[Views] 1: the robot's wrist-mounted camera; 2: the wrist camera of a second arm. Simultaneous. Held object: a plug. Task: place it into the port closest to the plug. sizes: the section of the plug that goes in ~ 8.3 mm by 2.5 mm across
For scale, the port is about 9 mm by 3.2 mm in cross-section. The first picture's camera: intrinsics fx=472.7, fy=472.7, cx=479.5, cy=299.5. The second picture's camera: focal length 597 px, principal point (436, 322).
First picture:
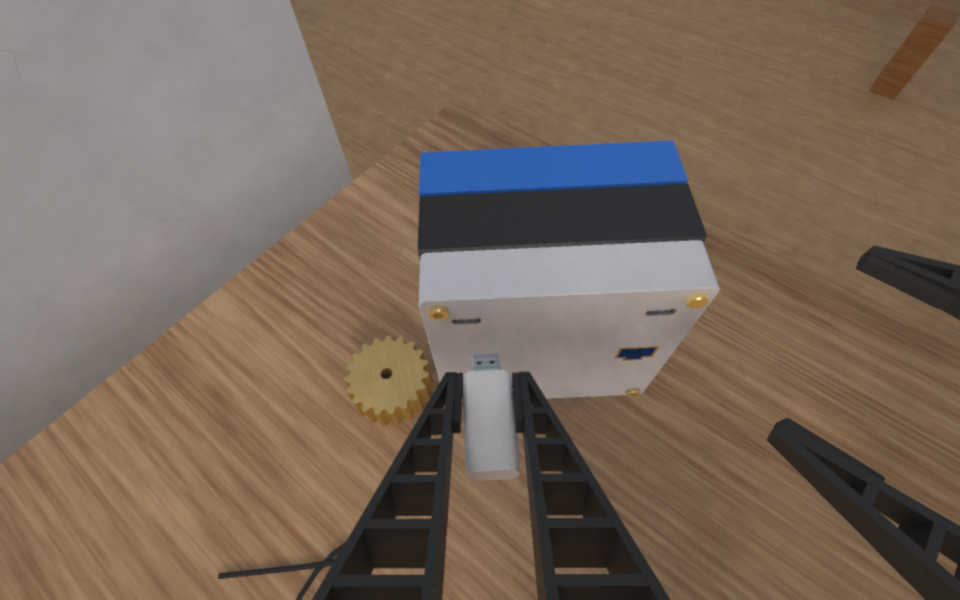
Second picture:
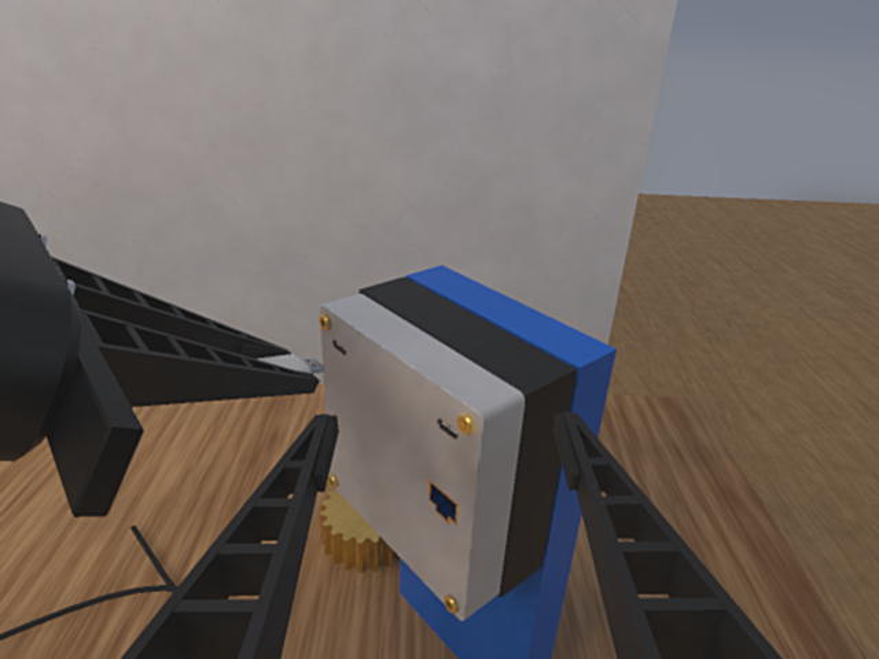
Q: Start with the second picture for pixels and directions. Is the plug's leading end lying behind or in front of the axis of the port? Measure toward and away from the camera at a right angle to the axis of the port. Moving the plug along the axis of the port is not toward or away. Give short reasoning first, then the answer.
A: The second picture: leading end at (318, 364), port at (339, 347)
The first picture: leading end at (485, 355), port at (466, 321)
Let g be the gap along the axis, d the offset away from the second picture's camera, and s the offset downward in the second picture
s ≈ 3.4 mm
In the second picture it looks 8.6 mm out along the axis: 0.89 g + 0.45 d = 8.6
In the first picture it looks 5.2 mm across the axis (right is positive): -0.8 d + 0.6 s = 5.2
Solving: g = 11.7 mm, d = -4.0 mm
Final answer: in front

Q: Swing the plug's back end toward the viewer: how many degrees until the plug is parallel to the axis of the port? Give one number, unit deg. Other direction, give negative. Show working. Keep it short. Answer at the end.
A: Leading end at (318, 364)
10 mm back along its center line: (292, 368)
If it were straight, that would be at (292, 374)
The difference has a component of 1.6 px toward the viewer
At about 1.15 px/mm, that's 1.6 / 1.15 = 1.4 mm
Its back end leans asin(1.4 / 10) = 8° that way, so its leading end points away from the viewer
Final answer: -8

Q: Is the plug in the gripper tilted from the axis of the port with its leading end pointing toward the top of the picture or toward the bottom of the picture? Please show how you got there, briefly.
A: Leading end at (318, 364)
10 mm back along its center line: (292, 368)
If it were straight, that would be at (292, 374)
The difference has a component of 5.2 px toward the top of the picture
At about 3.0 px/mm, that's 5.2 / 3.0 = 1.7 mm
Its back end leans asin(1.7 / 10) = 10° that way, so its leading end points toward the bottom of the picture
Final answer: down
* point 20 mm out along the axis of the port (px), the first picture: (467, 382)
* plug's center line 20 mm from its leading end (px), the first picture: (489, 416)
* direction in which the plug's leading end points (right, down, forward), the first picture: [-0.05, -0.72, 0.69]
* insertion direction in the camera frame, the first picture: [-0.04, -0.85, 0.52]
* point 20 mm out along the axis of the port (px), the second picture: (289, 364)
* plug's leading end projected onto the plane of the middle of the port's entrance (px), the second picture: (347, 354)
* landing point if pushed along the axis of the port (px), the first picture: (483, 321)

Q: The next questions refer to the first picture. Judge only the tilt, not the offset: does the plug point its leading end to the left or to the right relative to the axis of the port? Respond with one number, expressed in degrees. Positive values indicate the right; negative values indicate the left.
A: -1

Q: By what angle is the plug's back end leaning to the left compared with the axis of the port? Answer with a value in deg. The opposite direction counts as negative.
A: -1
